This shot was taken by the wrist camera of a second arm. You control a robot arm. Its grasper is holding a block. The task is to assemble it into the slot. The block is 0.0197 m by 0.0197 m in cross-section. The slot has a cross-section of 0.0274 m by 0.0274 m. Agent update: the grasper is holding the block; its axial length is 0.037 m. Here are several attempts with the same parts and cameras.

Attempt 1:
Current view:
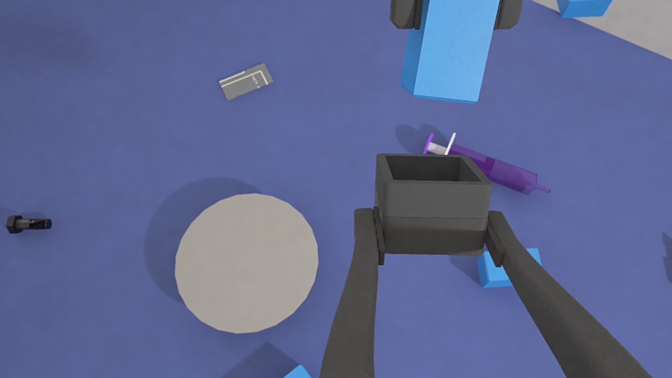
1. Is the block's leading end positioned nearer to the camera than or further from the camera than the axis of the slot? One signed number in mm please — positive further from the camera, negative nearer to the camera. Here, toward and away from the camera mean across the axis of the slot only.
-2.4

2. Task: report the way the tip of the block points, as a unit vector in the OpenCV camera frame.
[-0.12, 0.93, 0.34]

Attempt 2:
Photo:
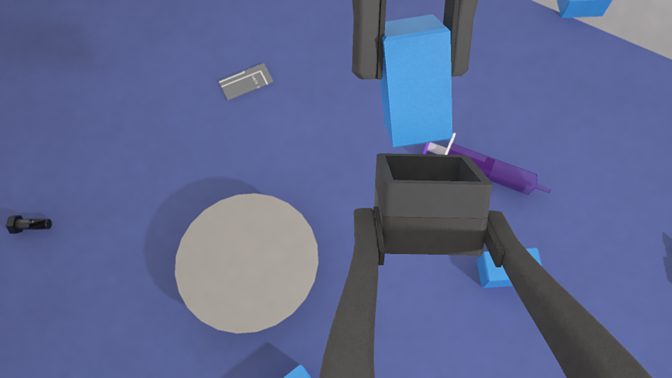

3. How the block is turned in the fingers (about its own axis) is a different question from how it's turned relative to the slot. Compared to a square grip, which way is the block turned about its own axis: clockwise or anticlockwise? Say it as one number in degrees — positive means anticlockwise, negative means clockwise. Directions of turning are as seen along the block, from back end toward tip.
-18

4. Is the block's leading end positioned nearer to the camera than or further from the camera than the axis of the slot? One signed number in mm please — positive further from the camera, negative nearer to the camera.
8.8

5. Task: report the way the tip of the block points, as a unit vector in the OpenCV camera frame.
[0.14, 0.84, 0.52]

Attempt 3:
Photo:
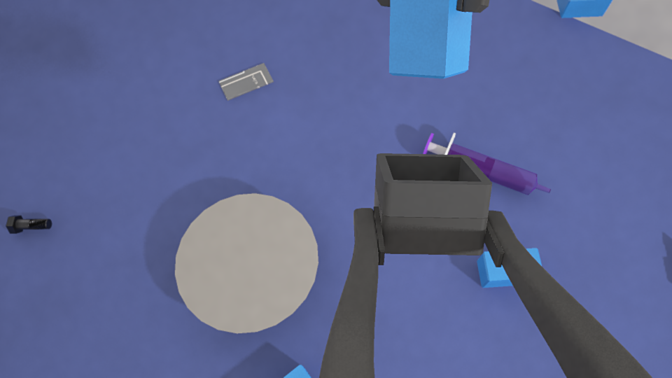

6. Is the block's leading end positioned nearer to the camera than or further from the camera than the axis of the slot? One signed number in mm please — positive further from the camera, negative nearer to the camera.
10.5

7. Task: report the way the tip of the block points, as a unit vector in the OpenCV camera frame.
[0.02, 0.94, 0.34]

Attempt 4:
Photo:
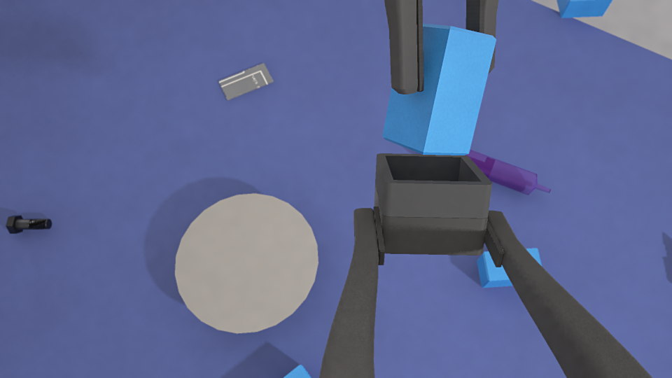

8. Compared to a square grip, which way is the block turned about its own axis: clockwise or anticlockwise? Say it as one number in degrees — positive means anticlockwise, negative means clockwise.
-2

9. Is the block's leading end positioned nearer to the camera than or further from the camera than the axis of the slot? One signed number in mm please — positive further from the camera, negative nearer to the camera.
-6.0

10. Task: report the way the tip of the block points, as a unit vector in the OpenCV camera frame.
[-0.16, 0.95, 0.27]

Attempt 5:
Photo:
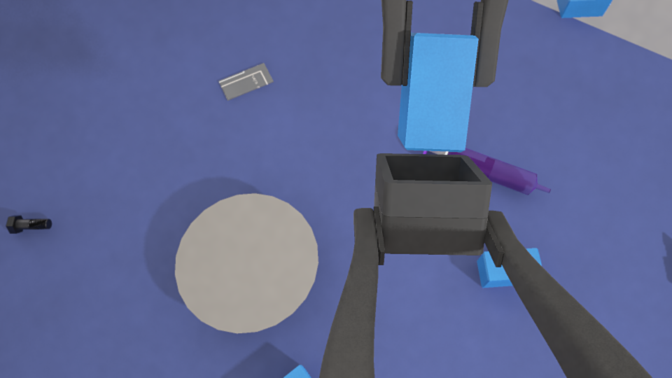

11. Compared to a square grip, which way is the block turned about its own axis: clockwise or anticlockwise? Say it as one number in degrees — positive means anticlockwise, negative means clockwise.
0

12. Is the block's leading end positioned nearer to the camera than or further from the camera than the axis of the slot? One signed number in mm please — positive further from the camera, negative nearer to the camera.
7.5

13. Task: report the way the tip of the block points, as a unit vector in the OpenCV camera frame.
[-0.04, 0.95, 0.30]

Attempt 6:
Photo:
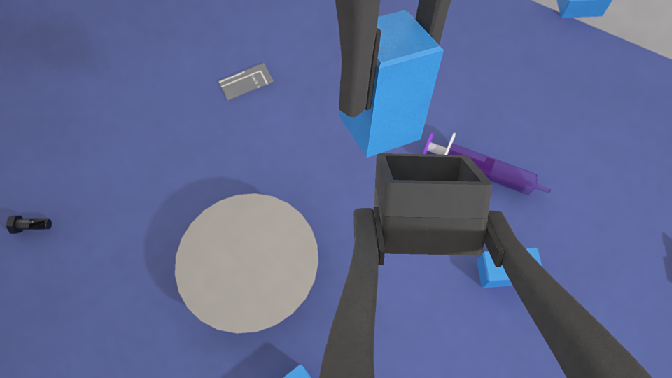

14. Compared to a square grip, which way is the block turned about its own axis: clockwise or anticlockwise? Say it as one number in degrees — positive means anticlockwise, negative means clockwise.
-21

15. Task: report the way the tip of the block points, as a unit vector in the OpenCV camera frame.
[-0.04, 0.61, 0.79]

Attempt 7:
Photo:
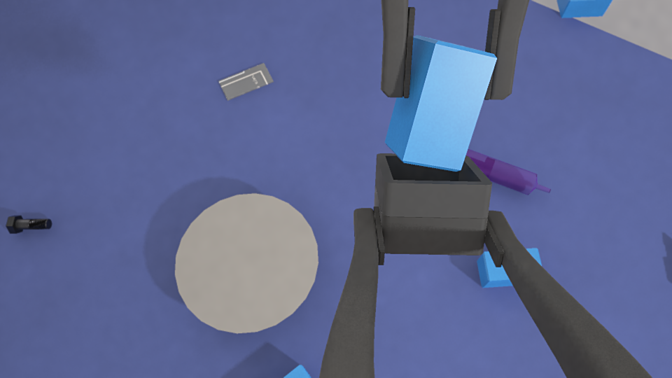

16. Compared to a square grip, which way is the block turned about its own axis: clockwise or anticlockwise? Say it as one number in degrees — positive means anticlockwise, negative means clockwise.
11

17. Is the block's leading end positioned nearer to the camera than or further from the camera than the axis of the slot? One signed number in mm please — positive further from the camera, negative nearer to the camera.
-4.2

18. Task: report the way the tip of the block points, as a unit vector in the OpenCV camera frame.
[-0.22, 0.92, 0.32]

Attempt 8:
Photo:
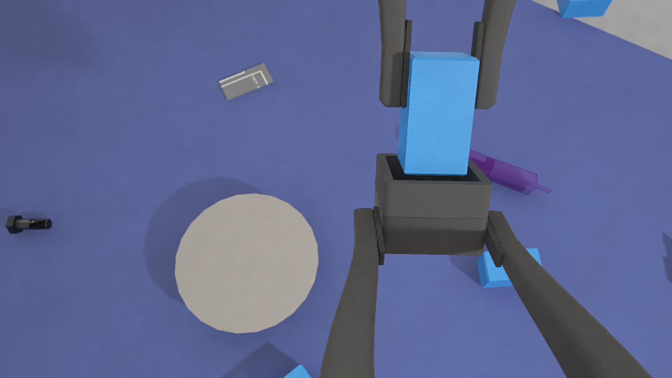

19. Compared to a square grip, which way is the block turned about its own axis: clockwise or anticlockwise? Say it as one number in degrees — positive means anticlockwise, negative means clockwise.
0

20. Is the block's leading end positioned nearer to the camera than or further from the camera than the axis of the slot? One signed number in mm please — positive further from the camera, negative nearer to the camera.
0.0

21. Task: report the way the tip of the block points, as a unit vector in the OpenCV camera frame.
[-0.02, 0.94, 0.34]
